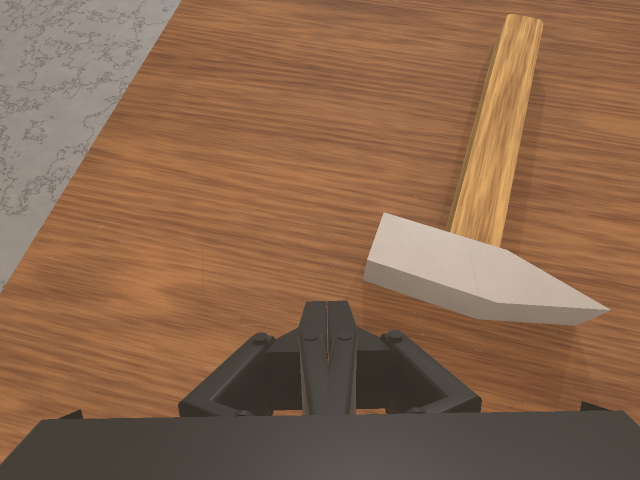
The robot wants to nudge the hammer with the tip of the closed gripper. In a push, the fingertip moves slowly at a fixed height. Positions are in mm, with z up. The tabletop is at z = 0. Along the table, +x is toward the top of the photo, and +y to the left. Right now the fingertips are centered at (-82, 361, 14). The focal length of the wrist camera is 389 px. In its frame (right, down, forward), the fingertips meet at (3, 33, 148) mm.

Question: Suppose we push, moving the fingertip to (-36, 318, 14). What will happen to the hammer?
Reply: It slides, and turns clockwise by about 45° (seen from above).

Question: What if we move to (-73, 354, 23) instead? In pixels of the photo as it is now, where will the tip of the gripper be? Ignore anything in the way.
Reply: (347, 295)

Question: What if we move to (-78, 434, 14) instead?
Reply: (140, 316)

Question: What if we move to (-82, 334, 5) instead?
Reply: (396, 331)

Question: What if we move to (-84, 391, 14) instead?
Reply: (248, 329)

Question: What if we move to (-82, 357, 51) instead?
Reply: (342, 294)

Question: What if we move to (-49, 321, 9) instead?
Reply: (420, 251)

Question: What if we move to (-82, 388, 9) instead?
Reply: (259, 329)
